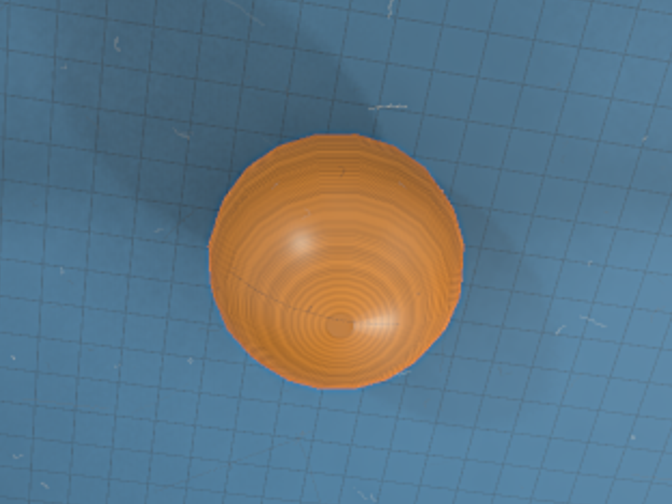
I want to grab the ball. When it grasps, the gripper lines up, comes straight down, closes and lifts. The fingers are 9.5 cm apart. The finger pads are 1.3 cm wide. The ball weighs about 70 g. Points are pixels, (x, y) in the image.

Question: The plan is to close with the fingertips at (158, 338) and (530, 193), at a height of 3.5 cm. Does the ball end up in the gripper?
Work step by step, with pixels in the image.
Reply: Way in: clear.
The fingers overlap it by 2.5 cm from their tips.
Width at the pads: 5.9 cm
Once gripped, the pads press on it about 10° from head-on.
Weight: about 70 g
Center of mass: (336, 260), 0.1 cm horizontally from the middle of where it's gripped
The pads can hold that.
Answer: Yes.
